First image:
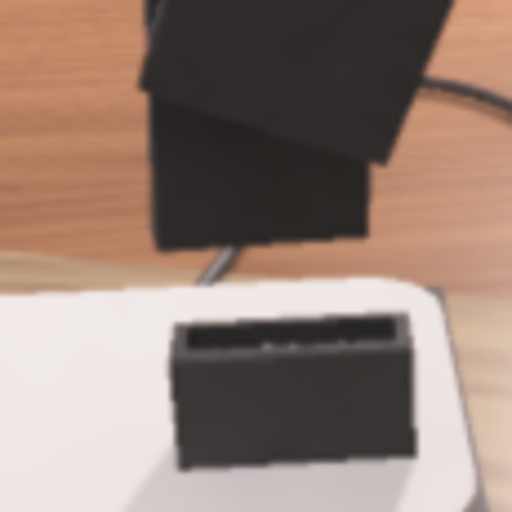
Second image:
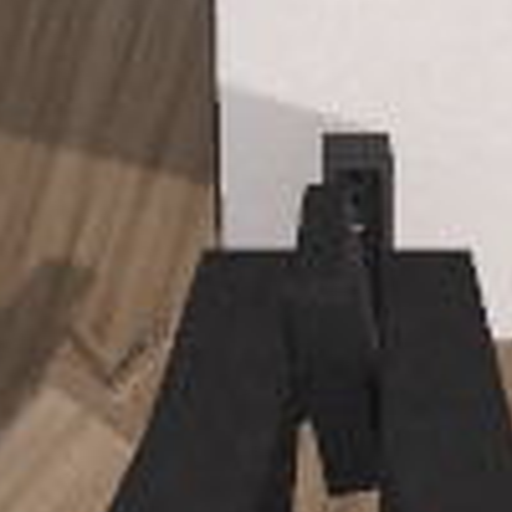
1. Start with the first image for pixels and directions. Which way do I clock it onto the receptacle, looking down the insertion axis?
Clockwise

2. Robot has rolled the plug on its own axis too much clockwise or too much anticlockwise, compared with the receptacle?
anticlockwise

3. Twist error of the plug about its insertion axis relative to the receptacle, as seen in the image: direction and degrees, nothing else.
counterclockwise 10°

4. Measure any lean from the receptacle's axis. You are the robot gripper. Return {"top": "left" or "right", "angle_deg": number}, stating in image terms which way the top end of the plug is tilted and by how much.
{"top": "right", "angle_deg": 4}

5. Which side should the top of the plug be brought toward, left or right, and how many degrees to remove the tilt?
Left, 4°

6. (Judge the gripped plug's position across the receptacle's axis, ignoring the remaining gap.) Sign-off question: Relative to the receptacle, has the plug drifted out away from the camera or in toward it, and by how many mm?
In toward the camera, 2.0 mm

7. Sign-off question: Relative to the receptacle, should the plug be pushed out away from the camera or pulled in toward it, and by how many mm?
Out away from the camera, 2.0 mm

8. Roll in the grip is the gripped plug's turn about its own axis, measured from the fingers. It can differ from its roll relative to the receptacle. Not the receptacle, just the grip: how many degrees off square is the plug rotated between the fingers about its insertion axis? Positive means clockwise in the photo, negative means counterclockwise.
-10°

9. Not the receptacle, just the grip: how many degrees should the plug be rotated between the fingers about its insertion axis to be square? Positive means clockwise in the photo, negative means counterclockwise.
10°

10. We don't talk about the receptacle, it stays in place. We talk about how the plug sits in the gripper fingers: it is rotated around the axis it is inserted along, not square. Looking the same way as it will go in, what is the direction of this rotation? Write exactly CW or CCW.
CCW

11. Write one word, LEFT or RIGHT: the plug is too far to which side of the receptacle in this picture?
LEFT

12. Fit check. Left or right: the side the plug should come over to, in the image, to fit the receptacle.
Right

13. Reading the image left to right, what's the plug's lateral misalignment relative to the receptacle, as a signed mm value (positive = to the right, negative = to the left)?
-2.4 mm
